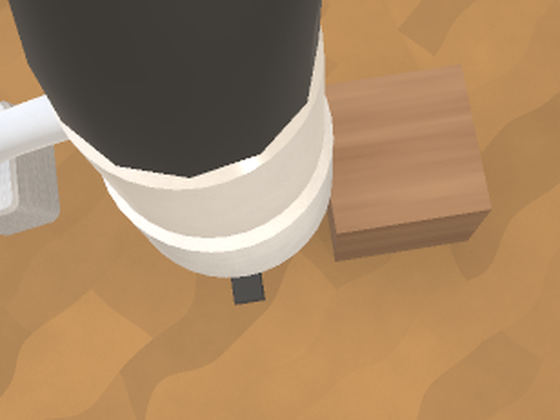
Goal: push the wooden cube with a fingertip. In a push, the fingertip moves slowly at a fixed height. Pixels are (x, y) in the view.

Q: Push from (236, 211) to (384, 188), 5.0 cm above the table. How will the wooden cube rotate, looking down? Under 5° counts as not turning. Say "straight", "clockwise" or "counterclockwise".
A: counterclockwise
